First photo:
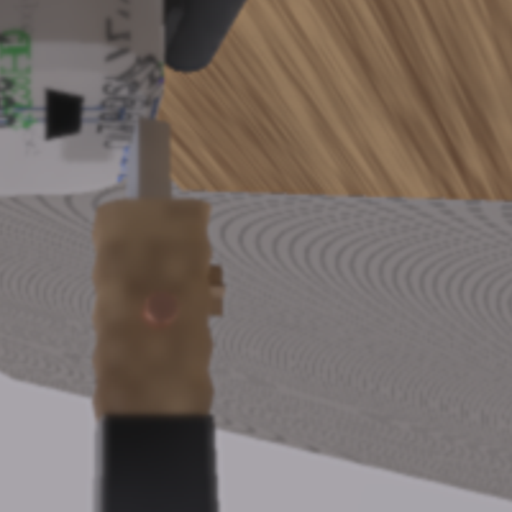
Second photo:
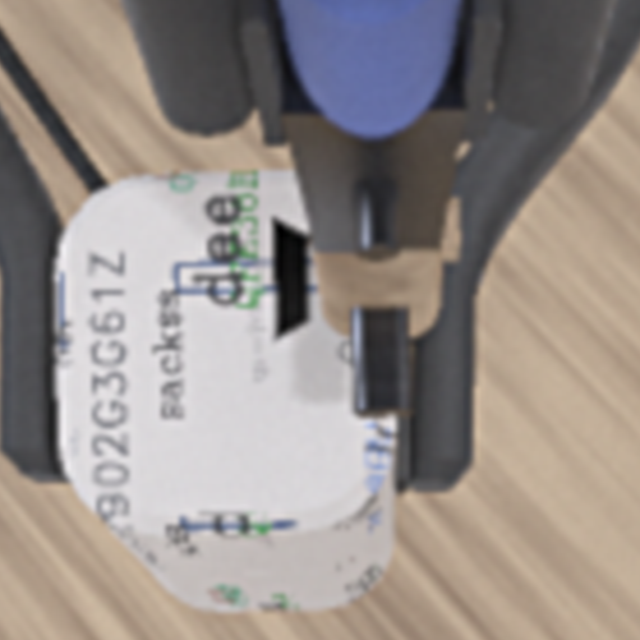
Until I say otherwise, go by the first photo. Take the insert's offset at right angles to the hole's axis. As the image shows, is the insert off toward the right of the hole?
Yes

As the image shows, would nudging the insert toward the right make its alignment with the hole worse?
Yes

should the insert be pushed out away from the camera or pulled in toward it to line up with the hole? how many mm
pulled in toward the camera, 2.1 mm

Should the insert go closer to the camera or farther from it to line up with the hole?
Closer

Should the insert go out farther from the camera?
No
